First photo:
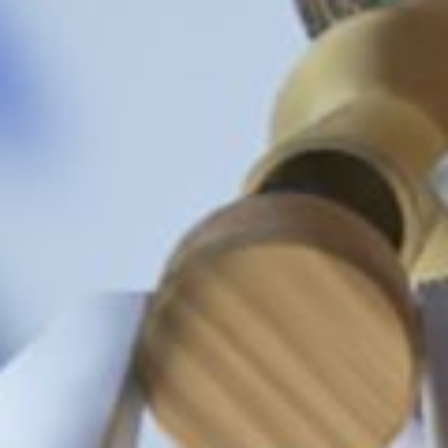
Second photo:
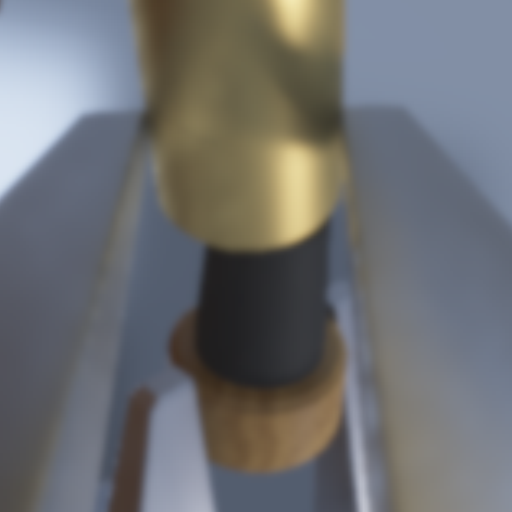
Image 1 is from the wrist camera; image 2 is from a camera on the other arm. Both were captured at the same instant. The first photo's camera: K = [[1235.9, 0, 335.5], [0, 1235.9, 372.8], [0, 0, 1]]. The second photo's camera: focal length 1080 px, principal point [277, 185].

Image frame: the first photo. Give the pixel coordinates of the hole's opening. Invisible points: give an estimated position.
[325, 228]
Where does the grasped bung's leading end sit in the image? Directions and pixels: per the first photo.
[293, 245]
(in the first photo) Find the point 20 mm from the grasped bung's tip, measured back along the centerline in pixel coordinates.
[284, 320]
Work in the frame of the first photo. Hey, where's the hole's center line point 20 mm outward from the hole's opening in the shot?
[275, 280]
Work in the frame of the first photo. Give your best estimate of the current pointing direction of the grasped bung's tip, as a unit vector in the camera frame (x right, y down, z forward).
[0.00, -0.39, 0.92]
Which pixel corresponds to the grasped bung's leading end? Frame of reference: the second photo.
[271, 208]
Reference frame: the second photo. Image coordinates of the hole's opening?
[249, 183]
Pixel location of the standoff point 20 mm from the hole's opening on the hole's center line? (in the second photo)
[257, 306]
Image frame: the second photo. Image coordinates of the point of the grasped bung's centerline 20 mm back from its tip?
[258, 348]
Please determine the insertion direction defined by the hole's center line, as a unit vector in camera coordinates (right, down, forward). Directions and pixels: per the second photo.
[-0.03, -0.70, -0.71]
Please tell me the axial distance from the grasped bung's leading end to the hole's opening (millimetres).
4.7
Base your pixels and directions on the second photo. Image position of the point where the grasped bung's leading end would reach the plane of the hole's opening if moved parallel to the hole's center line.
[269, 176]
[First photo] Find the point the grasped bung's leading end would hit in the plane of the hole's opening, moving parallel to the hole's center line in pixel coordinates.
[304, 234]
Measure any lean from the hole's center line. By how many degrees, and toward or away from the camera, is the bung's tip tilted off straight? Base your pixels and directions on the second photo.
10 degrees, away from the camera.
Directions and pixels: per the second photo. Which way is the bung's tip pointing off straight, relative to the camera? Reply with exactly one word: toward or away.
away
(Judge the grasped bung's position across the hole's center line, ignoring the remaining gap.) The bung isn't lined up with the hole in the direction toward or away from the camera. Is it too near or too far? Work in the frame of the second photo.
Too far
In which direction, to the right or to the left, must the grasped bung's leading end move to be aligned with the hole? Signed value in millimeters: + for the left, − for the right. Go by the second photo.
2.1
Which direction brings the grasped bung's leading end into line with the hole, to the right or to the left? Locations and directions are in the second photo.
Left
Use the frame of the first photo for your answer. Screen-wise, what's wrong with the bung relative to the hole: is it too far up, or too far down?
It's too far down on the screen.
